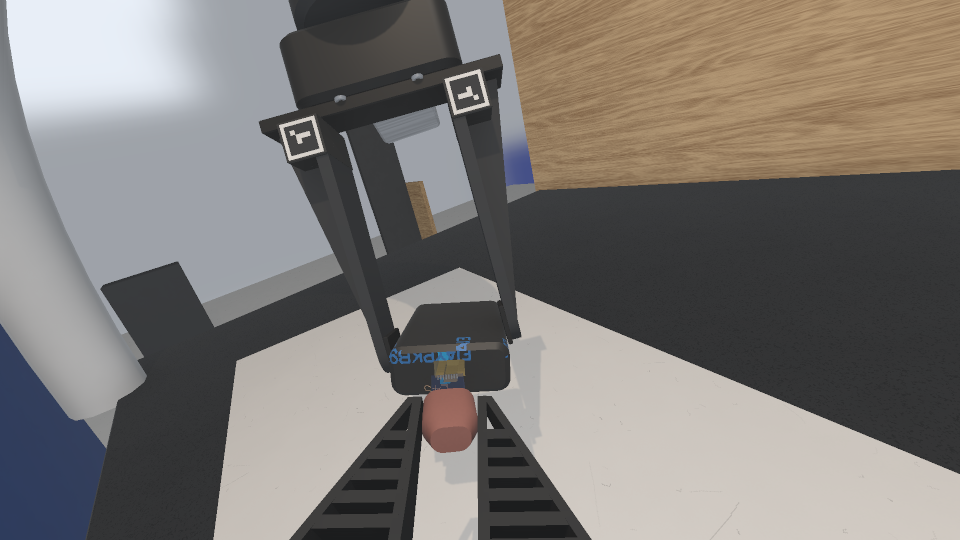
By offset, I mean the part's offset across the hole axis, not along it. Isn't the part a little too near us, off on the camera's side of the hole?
No
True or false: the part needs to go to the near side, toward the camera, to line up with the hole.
True
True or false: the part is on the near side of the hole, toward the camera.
False
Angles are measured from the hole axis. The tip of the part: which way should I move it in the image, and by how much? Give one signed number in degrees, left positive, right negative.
-6°
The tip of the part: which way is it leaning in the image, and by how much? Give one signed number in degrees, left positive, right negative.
6°
